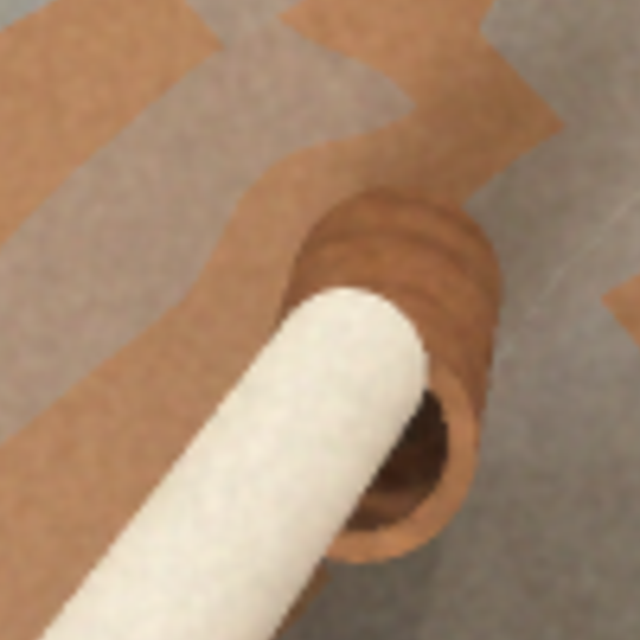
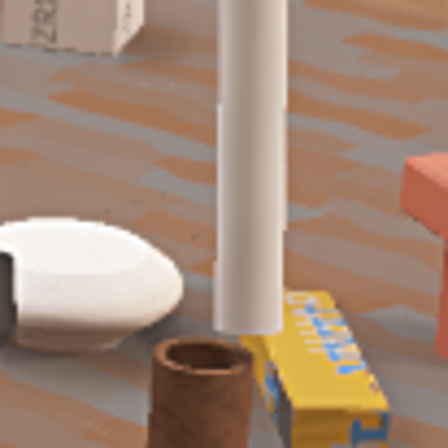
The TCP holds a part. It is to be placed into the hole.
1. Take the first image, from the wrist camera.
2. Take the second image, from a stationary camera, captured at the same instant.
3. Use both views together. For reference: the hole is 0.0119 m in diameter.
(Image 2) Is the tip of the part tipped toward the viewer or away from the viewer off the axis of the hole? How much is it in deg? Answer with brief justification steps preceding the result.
If it were straight, the part would be seen about 70° from end-on
It's seen about 78° from end-on
Its rear end leans 78 - 70 = 8° away from the viewer, so its tip points toward the viewer
=> 8° toward
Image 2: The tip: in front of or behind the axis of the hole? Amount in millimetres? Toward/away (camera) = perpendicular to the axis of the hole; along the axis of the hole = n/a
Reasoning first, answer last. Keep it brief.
Image 2: tip at [248, 328], hole at [204, 355]
Image 1: tip at [349, 366], hole at [359, 445]
Let g be the gap along the axis, d the offset away from image 2's camera, and s the offset to the right in image 2
s ≈ 6.5 mm
In image 2 it looks 4.6 mm out along the axis: 0.93 g + 0.36 d = 4.6
In image 1 it looks -1.8 mm across the axis (right is positive): -1.0 d + 0.05 s = -1.8
Solving: g = 4.1 mm, d = 2.1 mm
=> 2.1 mm behind
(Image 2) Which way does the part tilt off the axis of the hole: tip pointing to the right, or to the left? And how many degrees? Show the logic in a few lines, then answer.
Tip at [248, 328]
30 mm back along its center line: [251, 136]
If it were straight, that would be at [264, 143]
The difference has a component of 12.7 px to the left
At about 6.63 px/mm, that's 12.7 / 6.63 = 1.9 mm
Its rear end leans asin(1.9 / 30) = 4° that way, so its tip points to the right
=> 4° right
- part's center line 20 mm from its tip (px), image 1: [264, 487]
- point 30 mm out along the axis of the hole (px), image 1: [313, 636]
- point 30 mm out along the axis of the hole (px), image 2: [218, 171]
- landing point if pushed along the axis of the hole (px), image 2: [246, 354]
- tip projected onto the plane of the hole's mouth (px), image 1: [355, 343]
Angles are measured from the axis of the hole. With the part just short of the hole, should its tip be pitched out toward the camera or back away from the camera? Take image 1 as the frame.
Back away from the camera
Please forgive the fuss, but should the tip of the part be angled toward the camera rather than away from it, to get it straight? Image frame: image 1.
No
